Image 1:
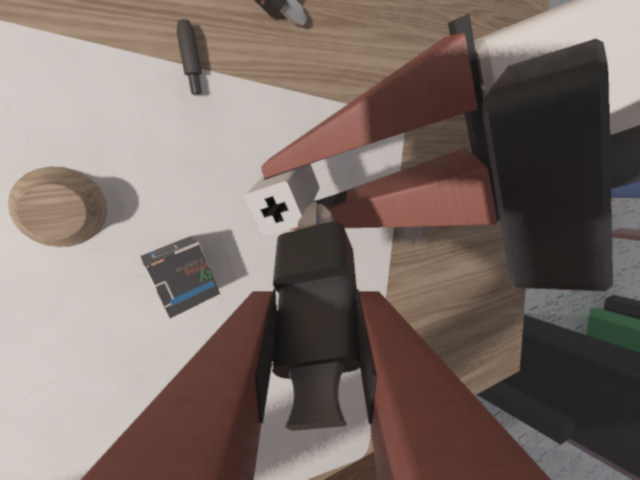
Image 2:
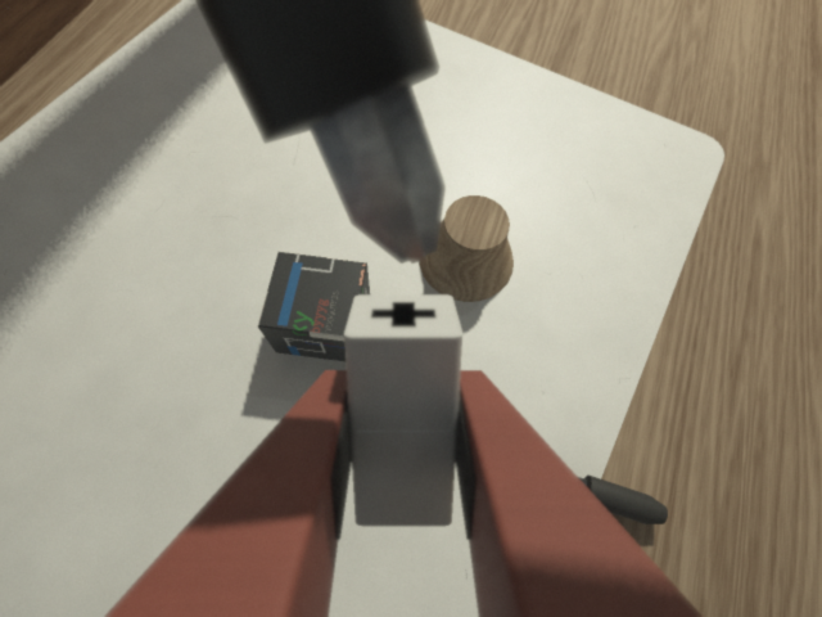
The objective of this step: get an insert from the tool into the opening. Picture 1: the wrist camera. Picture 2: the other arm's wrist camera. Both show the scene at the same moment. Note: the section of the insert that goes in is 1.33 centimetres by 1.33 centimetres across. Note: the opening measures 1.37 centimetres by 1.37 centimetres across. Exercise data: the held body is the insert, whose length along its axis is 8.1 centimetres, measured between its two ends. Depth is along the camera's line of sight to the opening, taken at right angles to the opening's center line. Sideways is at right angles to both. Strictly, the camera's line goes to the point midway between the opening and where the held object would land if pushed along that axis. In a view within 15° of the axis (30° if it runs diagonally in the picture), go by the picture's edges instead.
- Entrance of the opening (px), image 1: [274, 209]
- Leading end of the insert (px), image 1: [315, 207]
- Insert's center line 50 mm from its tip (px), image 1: [315, 316]
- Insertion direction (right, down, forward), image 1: [0.17, -0.48, 0.86]
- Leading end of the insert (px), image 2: [418, 255]
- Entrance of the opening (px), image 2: [403, 313]
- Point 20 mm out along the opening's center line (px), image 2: [403, 219]
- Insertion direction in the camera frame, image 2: [0.00, 0.92, 0.39]
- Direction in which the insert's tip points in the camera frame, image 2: [0.36, 0.85, 0.39]
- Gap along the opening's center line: 20 mm
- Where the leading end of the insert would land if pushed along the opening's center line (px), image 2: [417, 376]
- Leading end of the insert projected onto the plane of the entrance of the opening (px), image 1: [323, 189]

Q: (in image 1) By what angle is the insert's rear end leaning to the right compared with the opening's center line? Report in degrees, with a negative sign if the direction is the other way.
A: 17.1

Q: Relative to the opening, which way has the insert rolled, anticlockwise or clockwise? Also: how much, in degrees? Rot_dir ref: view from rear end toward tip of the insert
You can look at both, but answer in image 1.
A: Clockwise, 3.9 degrees

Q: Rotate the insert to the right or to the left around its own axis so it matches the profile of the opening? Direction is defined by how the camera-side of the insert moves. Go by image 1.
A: Left

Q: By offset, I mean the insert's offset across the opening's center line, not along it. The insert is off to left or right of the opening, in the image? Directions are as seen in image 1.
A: Right

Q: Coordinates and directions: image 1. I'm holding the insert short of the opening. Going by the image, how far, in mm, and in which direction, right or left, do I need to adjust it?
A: 15 mm, left

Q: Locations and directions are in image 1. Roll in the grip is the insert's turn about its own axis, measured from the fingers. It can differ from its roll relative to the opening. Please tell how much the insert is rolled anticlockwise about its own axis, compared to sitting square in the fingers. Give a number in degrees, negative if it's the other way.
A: 18.9

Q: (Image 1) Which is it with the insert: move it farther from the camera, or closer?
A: Move it farther from the camera, 21 mm.

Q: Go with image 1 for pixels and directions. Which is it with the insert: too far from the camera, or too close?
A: Too close to the camera, 21 mm.

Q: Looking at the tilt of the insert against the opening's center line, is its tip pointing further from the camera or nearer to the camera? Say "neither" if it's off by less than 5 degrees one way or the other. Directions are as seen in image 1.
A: Nearer

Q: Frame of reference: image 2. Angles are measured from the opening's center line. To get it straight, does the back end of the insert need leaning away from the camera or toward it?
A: Away from the camera

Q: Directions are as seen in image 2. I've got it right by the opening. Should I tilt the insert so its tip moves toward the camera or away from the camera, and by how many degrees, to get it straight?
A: Tip toward the camera, 1.9°
